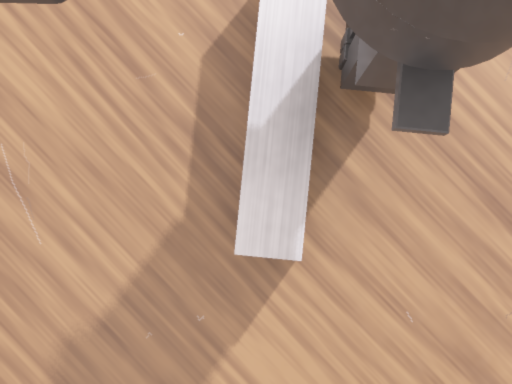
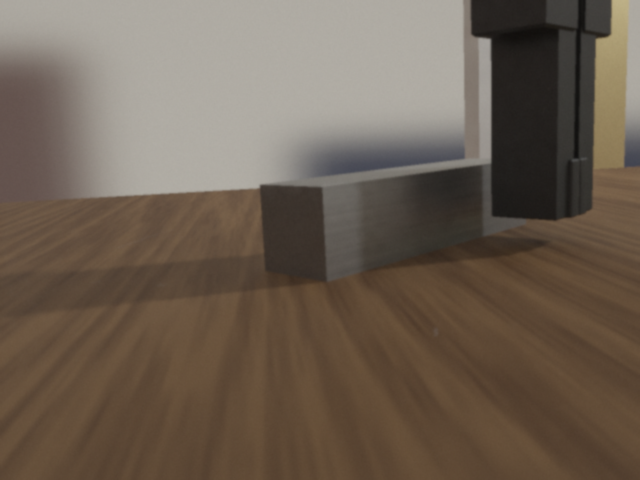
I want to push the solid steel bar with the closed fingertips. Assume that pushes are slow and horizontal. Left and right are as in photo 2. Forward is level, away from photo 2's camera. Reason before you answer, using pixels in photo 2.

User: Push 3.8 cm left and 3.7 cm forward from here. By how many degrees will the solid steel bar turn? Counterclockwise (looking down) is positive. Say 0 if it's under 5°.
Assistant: Center of mass: (412, 207)
Path: (542, 213) to (421, 206)
Looking along the push, its line passes 2.9 cm right of the center of mass.
Pushing on the right turns it counterclockwise.
Answer: 37
